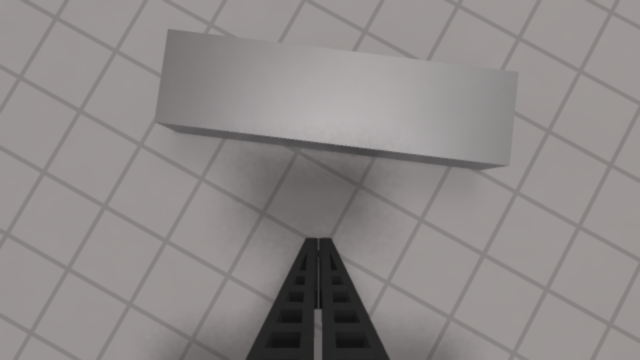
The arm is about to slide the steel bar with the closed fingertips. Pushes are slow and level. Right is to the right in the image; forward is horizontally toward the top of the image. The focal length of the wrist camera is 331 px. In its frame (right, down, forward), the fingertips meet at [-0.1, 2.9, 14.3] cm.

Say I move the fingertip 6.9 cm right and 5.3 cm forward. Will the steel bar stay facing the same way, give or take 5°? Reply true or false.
false

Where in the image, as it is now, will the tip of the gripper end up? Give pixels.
[475, 125]

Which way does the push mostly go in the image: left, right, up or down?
right

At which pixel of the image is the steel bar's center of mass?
[335, 104]
